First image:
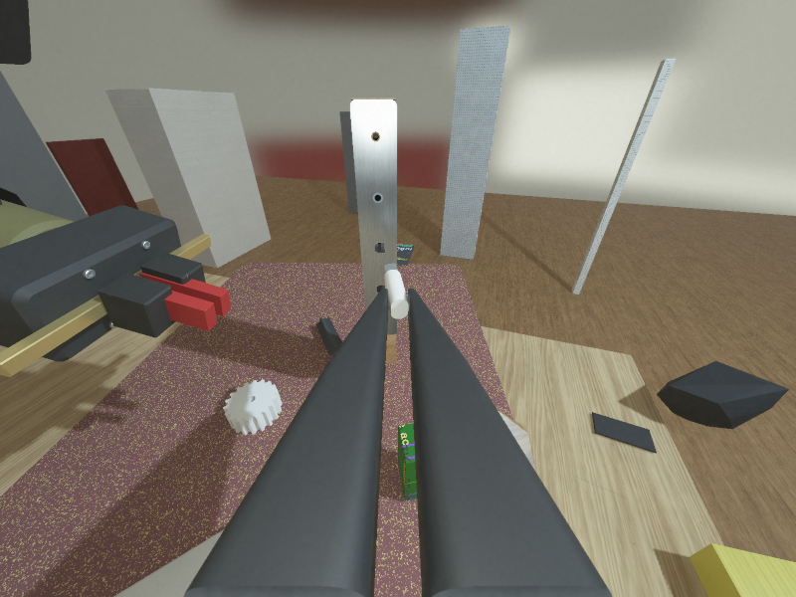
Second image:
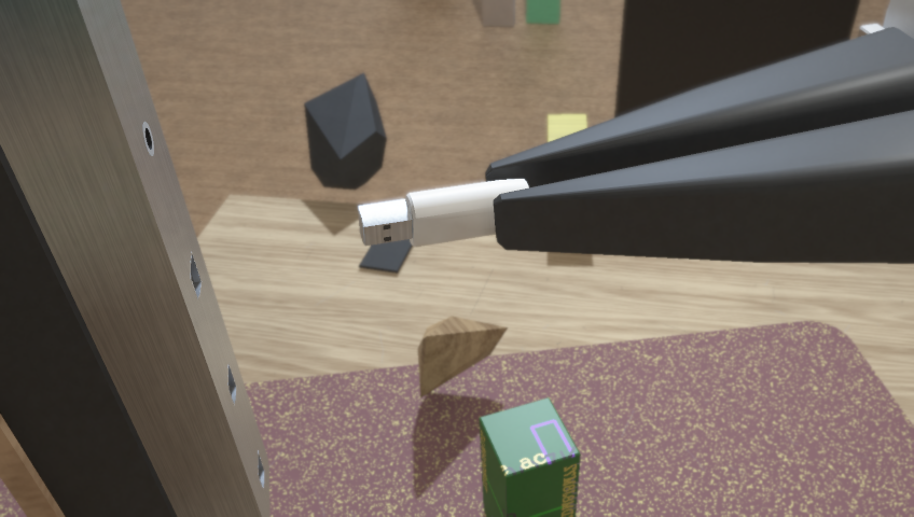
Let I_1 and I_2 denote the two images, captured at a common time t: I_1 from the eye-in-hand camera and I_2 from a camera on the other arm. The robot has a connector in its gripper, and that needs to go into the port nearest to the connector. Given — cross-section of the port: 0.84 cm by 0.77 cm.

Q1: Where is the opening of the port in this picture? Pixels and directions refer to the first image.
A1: (379, 247)
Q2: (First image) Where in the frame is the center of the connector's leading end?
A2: (389, 268)
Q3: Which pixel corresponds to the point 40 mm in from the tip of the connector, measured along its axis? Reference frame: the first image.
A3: (399, 307)
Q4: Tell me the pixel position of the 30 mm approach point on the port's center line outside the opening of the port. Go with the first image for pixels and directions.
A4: (380, 265)
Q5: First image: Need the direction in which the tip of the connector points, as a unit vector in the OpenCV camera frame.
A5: [-0.14, -0.59, 0.79]
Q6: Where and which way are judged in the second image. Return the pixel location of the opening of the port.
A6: (195, 277)
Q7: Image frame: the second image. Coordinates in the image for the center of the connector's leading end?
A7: (361, 228)
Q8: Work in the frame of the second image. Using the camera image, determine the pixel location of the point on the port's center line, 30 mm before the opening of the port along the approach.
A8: (324, 257)
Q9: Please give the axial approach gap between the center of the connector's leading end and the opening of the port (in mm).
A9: 39 mm
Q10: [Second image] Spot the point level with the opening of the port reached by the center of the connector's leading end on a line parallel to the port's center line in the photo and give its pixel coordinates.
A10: (194, 253)
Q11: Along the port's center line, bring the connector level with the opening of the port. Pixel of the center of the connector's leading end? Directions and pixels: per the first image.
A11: (387, 244)
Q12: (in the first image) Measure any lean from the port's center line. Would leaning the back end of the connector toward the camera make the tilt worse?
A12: No
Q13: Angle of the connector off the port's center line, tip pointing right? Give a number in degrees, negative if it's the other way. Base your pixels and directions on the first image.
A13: -4
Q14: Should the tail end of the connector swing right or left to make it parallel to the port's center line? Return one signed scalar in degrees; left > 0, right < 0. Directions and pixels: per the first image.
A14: 4
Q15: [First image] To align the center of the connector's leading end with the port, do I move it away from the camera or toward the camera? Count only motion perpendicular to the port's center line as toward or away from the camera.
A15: away
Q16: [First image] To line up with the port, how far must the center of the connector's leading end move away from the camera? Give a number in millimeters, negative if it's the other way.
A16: 2
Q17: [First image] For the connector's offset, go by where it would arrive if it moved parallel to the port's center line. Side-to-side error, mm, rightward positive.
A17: 6 mm
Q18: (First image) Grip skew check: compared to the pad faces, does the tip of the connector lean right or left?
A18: left
